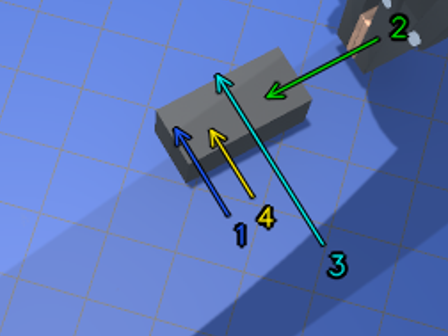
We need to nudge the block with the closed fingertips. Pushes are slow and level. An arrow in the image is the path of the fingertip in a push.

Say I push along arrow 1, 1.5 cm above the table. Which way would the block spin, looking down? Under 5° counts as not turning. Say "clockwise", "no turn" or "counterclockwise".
clockwise
